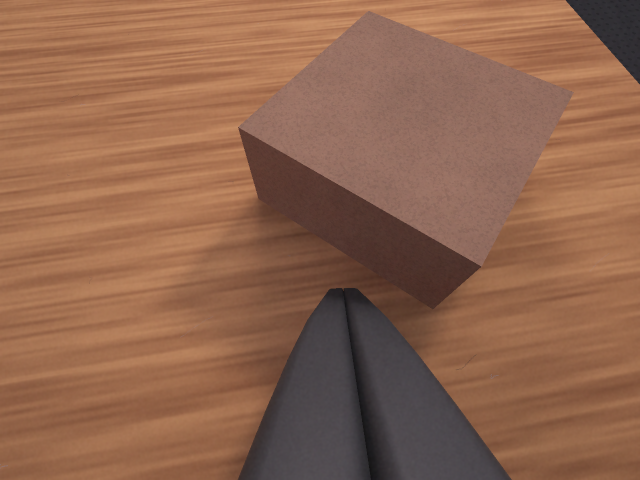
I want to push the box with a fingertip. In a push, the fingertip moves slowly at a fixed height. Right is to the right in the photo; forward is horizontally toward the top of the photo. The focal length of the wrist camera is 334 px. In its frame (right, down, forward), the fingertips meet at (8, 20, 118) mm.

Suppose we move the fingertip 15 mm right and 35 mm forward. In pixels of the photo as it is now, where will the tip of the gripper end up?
(376, 211)

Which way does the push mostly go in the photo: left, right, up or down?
up

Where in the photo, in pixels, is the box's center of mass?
(398, 151)

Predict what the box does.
It slides along with almost no turn.

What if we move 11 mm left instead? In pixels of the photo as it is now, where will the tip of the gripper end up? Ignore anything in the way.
(312, 296)
